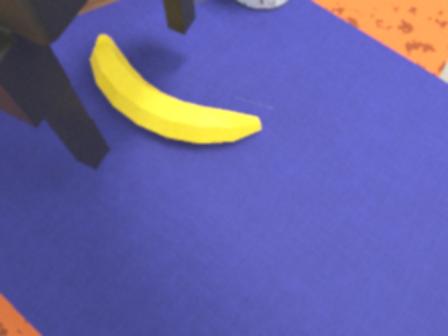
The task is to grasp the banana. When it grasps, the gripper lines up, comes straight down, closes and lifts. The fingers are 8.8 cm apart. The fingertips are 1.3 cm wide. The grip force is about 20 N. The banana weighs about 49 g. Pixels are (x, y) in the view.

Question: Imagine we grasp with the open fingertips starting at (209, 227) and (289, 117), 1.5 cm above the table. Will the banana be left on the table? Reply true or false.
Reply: true
